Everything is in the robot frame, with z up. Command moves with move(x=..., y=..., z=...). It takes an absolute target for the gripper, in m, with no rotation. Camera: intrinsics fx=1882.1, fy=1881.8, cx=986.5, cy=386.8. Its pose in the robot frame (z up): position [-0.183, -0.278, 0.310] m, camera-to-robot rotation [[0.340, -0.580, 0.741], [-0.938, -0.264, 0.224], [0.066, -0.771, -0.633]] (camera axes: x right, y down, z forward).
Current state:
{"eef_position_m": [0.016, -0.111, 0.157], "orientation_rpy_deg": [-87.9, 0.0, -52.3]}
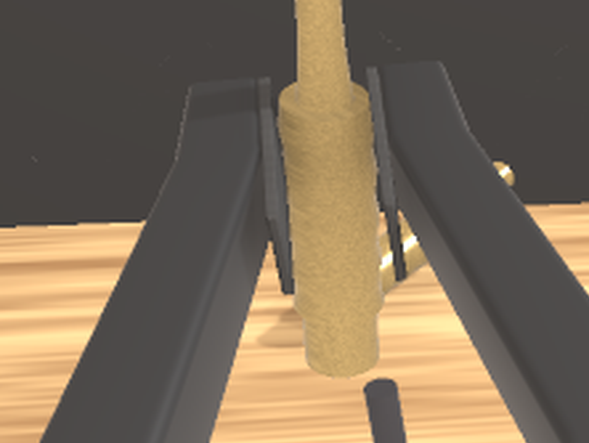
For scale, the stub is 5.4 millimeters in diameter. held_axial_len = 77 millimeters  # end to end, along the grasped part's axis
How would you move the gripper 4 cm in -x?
move(x=-0.024, y=-0.111, z=0.157)
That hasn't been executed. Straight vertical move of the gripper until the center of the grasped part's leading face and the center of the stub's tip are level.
move(x=0.016, y=-0.111, z=0.149)
